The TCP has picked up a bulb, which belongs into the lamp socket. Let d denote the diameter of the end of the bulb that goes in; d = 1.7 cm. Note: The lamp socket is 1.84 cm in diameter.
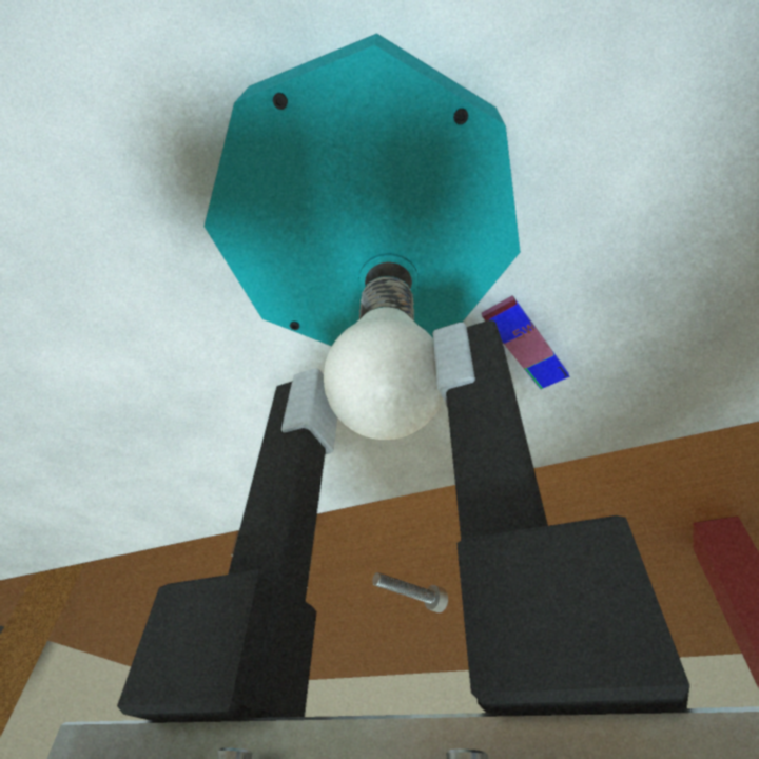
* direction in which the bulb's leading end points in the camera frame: [0.05, -0.71, 0.70]

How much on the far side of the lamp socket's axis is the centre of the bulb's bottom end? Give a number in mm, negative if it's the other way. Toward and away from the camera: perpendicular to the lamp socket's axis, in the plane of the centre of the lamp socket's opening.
-13.4

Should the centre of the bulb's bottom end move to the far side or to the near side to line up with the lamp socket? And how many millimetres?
far side, 13.4 mm
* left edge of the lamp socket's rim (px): (364, 282)
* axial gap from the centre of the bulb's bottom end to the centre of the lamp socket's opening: 28.3 mm
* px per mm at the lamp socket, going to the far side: 2.2
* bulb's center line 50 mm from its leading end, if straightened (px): (383, 415)
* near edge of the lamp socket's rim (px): (388, 262)
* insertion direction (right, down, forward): [0.05, -0.71, 0.70]
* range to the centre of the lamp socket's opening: 18.1 cm
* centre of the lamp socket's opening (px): (388, 282)
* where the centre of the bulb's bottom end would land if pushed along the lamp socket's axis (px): (388, 252)
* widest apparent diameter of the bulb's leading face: 47 px
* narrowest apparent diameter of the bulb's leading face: 39 px

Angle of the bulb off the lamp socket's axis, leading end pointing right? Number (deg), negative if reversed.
0.0
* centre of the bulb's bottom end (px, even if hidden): (387, 297)
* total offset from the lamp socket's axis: 13.4 mm
